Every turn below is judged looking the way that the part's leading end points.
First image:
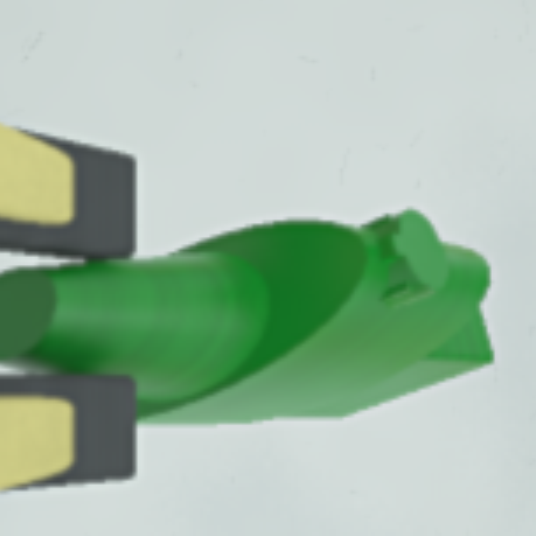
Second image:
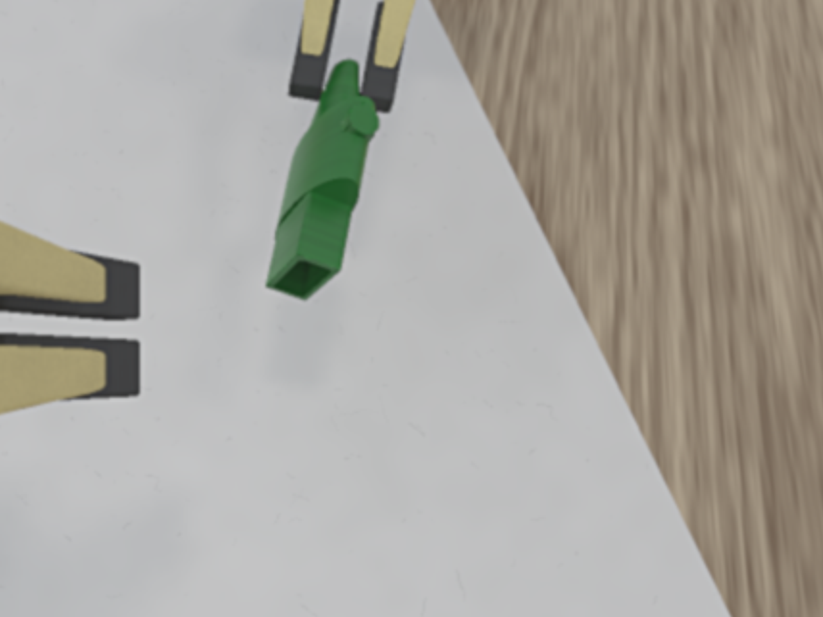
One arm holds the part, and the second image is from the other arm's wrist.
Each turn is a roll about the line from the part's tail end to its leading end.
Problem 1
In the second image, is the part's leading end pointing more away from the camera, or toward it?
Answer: toward
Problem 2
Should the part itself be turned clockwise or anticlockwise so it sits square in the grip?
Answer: clockwise
